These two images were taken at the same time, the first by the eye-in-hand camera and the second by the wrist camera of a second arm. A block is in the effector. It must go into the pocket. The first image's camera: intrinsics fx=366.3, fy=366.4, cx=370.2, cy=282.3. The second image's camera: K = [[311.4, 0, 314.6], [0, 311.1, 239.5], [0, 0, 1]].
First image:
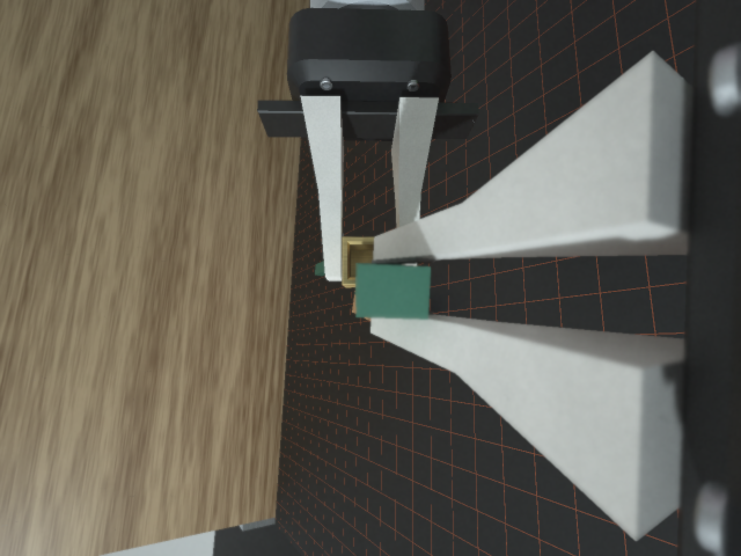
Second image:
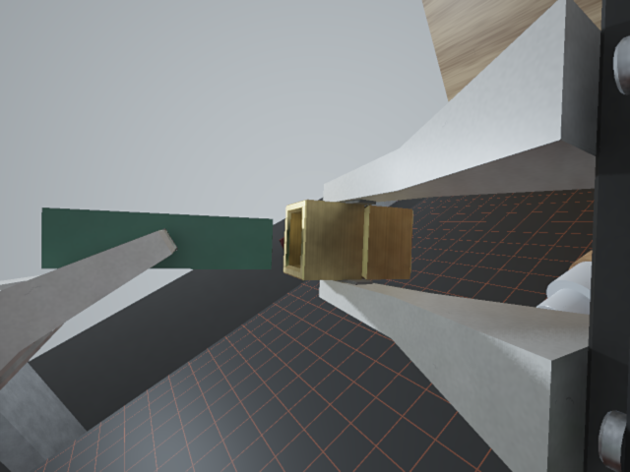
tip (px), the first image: (376,278)
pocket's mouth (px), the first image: (371,260)
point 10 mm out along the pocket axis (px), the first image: (373,257)
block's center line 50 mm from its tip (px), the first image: (391,290)
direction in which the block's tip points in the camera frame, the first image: [-0.05, -0.06, 1.00]
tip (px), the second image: (269,242)
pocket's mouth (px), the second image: (293,239)
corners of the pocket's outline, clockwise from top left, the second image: (288,213), (301,210), (299,269), (286,265)
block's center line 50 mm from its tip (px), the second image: (73,237)
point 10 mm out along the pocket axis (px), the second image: (258,237)
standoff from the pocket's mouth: 5.2 mm
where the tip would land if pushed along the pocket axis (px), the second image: (286,243)
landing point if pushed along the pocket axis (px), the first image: (375,279)

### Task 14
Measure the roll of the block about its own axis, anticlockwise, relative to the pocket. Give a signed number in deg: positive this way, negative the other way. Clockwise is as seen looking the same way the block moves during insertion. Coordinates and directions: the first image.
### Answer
-2

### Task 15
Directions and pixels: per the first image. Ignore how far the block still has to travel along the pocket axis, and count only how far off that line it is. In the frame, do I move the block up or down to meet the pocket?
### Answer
up

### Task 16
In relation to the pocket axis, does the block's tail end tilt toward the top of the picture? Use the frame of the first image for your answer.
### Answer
no

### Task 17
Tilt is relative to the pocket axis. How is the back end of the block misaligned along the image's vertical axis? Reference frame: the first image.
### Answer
Tilted down

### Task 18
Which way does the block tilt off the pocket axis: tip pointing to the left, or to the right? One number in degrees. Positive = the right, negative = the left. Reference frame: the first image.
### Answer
-1

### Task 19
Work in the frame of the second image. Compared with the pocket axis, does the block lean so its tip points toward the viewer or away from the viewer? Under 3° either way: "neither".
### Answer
toward

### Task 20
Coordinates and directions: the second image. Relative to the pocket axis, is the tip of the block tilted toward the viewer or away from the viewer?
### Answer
toward

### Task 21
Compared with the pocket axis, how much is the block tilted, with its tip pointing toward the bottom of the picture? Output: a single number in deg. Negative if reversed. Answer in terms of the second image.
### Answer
-1
